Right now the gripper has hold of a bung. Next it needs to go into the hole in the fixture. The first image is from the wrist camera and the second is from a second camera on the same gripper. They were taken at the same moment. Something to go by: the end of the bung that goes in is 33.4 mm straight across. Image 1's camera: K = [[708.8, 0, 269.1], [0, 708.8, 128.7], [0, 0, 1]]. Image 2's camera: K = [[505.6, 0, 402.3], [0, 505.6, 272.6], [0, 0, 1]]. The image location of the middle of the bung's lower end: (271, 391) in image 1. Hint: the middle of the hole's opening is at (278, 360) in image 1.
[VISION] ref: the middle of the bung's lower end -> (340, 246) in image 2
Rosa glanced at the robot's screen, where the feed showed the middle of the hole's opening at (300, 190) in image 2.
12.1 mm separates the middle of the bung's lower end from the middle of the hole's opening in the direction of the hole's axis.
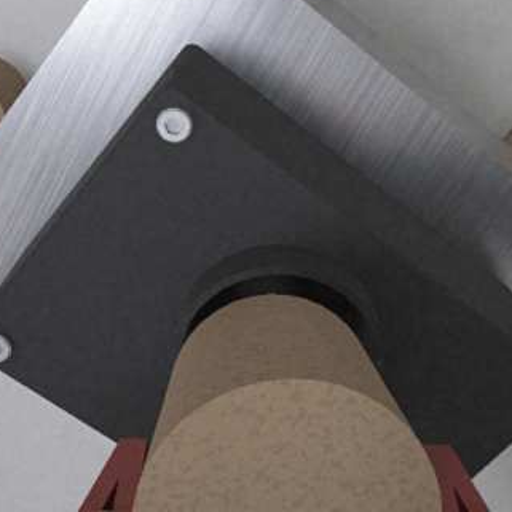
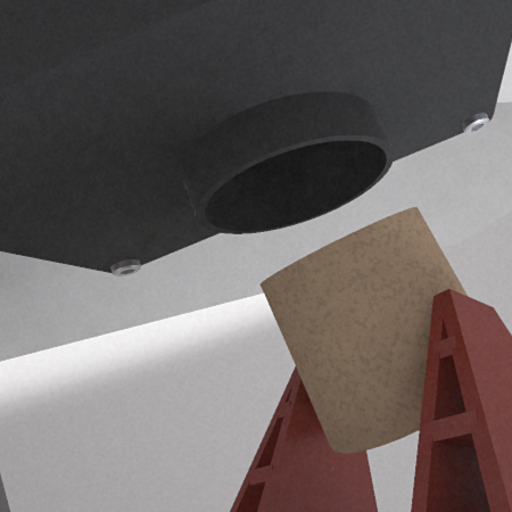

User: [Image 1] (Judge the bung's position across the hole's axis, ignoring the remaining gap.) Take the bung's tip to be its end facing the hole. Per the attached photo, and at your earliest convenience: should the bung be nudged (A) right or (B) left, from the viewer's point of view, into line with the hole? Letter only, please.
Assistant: A
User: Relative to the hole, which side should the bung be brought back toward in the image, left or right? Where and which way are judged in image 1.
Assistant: Right
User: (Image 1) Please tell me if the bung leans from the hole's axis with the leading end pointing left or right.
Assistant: Left
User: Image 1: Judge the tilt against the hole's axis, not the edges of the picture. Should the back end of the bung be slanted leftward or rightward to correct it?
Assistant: It should be slanted leftward.
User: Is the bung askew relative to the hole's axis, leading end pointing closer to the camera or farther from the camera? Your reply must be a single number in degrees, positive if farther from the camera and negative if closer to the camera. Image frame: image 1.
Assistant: +11
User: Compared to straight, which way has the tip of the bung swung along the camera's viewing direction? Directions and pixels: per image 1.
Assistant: Away from the camera
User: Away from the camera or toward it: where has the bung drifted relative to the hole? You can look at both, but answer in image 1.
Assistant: Toward it
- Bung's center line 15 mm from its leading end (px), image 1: (278, 445)
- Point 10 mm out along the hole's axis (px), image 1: (279, 399)
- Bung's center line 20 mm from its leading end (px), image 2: (389, 343)
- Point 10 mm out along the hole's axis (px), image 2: (319, 240)
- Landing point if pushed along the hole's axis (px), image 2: (317, 187)
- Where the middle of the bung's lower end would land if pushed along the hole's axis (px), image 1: (271, 345)
